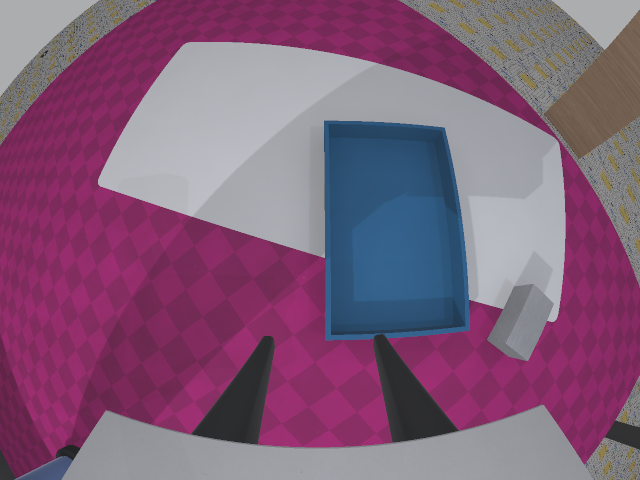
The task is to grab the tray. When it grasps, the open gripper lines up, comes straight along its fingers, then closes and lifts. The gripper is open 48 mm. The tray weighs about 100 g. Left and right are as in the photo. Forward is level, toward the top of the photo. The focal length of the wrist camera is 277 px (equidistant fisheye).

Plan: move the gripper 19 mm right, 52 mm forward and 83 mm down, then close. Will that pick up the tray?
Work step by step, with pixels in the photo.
Open fingertips: [317, 262] and [377, 260]
Their height above the table: 12 mm
Way in: clear.
The fingers overlap it by 17 mm from their tips.
Width at the pads: 4 mm
Once gripped, the pads press on it head-on.
Weight: about 100 g
Center of mass: [392, 224]
The pads can hold that.
Answer: Yes

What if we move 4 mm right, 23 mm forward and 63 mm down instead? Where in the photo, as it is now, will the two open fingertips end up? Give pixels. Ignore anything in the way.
[295, 298] and [363, 297]

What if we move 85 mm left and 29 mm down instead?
[158, 325] and [222, 331]
